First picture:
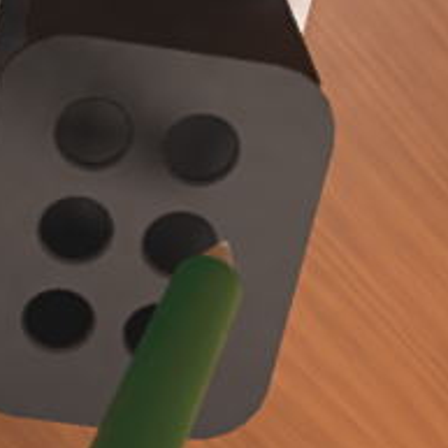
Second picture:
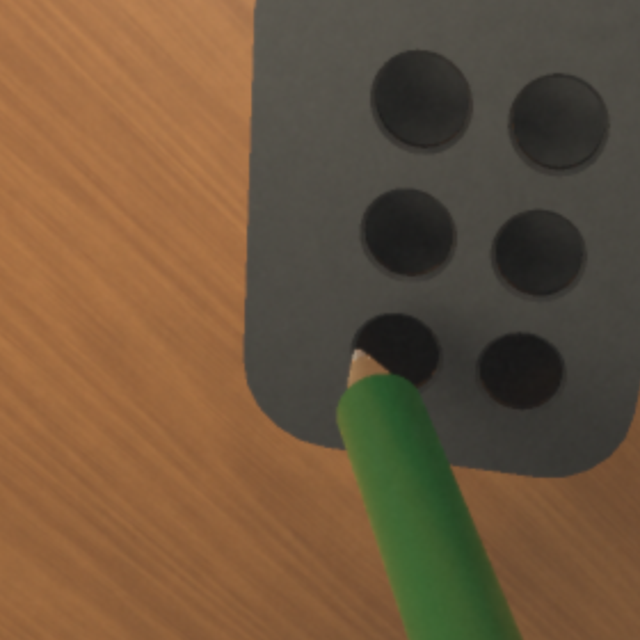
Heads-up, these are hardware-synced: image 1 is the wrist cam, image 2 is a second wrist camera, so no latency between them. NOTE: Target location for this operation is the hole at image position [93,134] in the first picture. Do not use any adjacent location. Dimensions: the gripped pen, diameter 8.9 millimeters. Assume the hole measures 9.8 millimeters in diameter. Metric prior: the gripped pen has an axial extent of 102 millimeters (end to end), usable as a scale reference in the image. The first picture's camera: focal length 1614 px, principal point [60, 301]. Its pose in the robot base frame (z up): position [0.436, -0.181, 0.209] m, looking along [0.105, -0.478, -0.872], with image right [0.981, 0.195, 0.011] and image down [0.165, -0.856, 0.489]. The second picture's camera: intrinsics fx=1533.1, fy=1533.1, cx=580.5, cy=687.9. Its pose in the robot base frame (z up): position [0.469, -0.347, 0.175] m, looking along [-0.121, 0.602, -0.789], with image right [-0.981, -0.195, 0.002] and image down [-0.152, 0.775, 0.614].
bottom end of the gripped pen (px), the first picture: [225, 243]
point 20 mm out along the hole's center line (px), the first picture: [98, 198]
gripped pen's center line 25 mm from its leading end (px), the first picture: [187, 330]
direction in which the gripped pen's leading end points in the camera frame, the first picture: [0.27, -0.44, 0.86]
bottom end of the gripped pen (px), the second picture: [358, 353]
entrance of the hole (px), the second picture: [520, 374]
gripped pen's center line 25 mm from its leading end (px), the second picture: [402, 472]
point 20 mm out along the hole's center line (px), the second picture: [515, 458]
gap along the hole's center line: 14.0 mm
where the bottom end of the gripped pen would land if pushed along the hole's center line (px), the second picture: [371, 299]
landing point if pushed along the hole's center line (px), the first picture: [215, 197]
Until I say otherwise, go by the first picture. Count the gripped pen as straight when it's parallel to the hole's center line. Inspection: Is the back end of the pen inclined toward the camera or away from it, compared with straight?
The back end is inclined 5° toward the camera.
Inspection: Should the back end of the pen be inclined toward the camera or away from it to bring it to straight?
The back end should be inclined 5° away from the camera.
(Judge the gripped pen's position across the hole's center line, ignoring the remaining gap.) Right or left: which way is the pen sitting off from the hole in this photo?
right
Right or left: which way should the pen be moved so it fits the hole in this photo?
left
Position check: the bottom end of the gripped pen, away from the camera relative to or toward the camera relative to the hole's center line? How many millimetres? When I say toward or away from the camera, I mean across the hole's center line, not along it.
away, 12.1 mm
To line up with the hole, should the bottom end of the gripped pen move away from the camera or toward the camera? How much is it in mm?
toward, 12.1 mm
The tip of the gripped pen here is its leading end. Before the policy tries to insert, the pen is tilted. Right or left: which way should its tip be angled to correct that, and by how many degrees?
Left, 15 degrees
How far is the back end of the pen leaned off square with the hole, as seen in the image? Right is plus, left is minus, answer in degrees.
-15°
